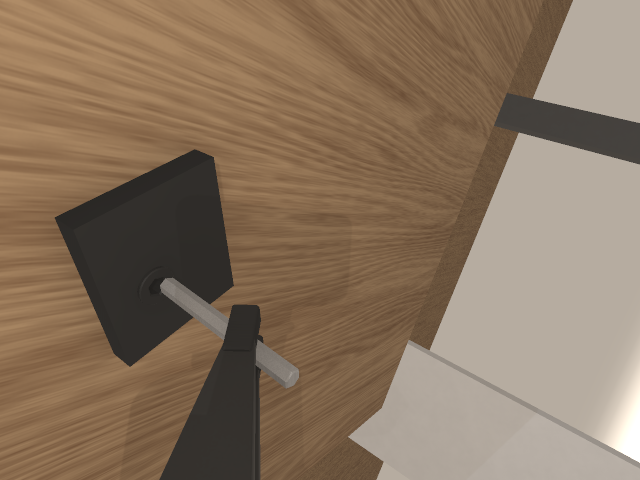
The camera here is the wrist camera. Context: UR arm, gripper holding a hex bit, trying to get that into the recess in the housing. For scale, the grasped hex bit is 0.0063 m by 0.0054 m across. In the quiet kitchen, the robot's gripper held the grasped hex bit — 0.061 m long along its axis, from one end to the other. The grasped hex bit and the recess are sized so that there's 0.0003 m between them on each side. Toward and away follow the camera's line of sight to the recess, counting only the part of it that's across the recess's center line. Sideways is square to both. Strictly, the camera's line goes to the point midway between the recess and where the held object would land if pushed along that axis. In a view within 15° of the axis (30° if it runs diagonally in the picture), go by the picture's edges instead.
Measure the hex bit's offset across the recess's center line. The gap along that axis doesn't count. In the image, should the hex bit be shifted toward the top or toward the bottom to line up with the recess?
Toward the bottom

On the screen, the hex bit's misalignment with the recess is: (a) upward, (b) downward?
(a) upward

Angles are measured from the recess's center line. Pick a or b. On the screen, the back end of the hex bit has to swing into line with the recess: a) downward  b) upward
b

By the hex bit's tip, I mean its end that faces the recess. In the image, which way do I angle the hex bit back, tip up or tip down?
Tip down

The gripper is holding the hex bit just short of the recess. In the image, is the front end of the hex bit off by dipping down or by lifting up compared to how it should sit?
up

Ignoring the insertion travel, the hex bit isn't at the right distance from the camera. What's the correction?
Bring it closer to the camera.

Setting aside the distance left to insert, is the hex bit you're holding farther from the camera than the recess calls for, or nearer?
Farther

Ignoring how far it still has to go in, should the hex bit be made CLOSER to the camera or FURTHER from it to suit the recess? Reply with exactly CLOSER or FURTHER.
CLOSER

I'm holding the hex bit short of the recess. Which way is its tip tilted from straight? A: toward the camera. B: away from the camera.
B

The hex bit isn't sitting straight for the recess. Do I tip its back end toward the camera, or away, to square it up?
Away

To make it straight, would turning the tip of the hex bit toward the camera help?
Yes
